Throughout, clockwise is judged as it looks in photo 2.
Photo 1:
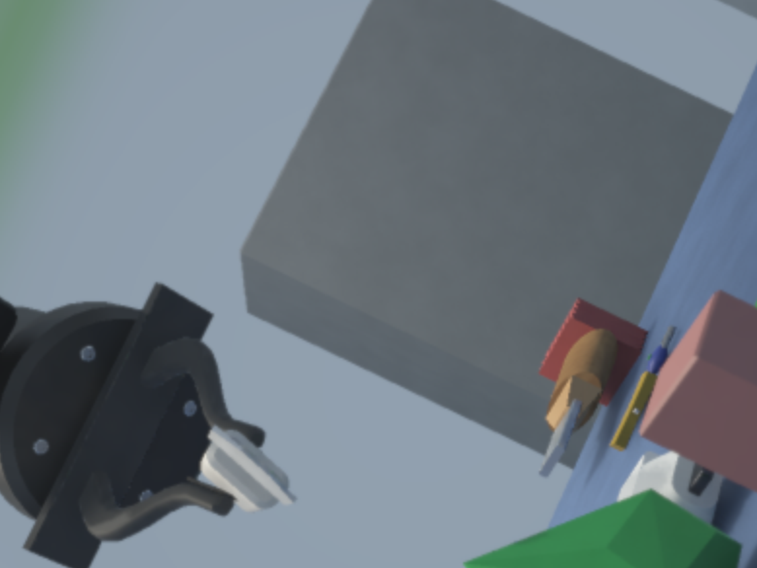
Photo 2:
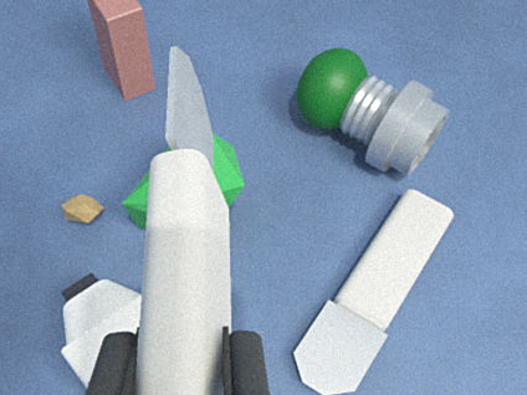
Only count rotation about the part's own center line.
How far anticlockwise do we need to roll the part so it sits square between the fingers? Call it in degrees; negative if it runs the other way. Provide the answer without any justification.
-16
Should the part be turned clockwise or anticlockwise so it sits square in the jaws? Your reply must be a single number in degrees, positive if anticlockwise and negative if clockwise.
-16
